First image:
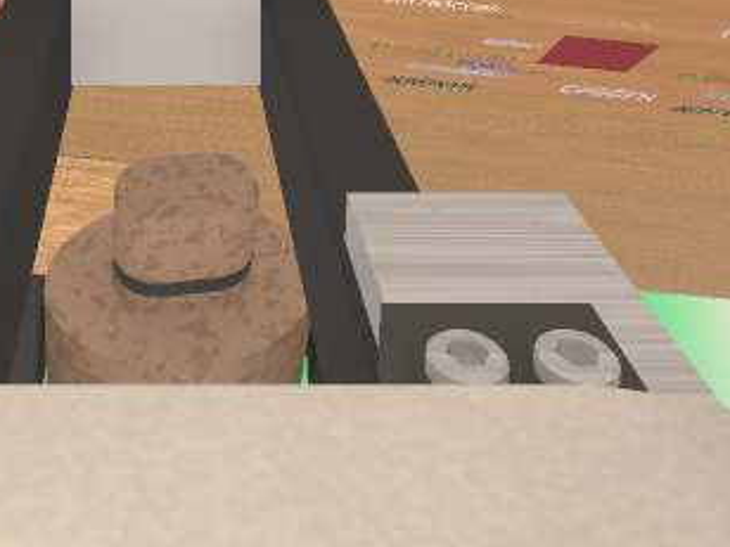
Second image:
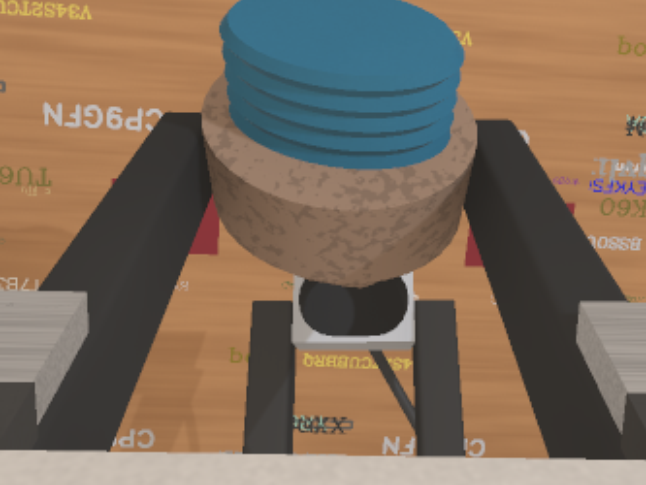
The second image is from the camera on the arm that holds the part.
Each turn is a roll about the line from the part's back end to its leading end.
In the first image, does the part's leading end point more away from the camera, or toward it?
toward
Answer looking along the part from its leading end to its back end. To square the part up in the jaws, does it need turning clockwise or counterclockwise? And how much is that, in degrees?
10° clockwise
